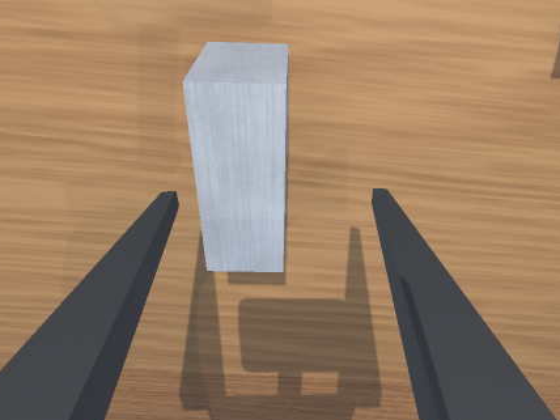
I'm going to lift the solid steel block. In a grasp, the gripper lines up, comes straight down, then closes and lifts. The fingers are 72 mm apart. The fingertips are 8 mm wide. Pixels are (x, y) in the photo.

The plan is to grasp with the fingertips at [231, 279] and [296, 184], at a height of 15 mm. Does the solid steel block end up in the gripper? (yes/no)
no
